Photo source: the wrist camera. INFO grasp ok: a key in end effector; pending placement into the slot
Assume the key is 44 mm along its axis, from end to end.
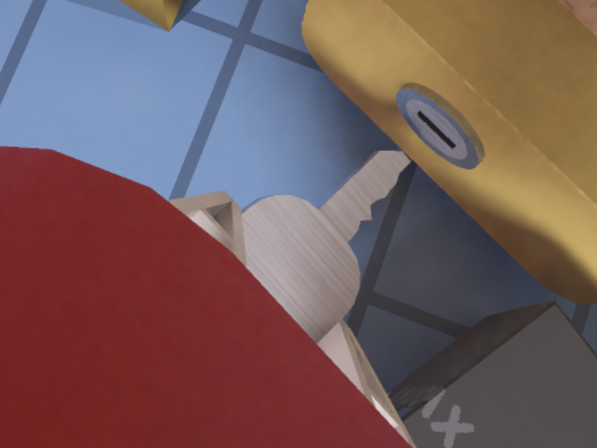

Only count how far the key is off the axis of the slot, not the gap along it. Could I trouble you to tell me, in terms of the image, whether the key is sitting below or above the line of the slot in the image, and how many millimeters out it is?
Above, 0.6 mm
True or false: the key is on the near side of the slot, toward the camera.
False
